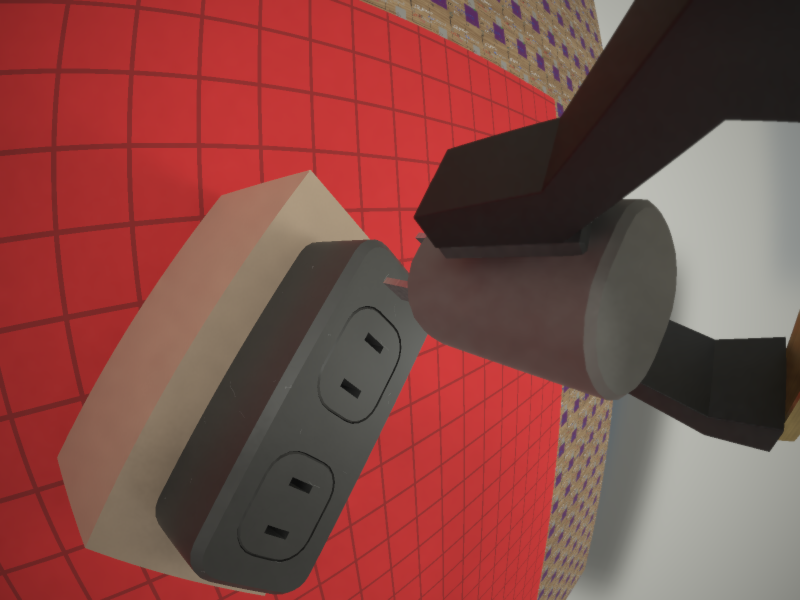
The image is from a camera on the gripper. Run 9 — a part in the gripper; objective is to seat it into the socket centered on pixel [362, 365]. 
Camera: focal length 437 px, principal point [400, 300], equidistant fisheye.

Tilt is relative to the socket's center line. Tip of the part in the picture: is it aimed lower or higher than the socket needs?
higher
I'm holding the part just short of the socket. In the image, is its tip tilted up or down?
Up
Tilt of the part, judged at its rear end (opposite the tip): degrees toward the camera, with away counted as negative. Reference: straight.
14°
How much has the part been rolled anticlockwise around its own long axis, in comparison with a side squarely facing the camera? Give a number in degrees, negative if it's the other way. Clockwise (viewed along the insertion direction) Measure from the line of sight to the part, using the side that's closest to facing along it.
-32
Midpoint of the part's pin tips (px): [409, 265]
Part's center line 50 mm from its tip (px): [610, 296]
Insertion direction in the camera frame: [-0.75, -0.07, 0.66]
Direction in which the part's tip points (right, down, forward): [-0.55, -0.14, 0.82]
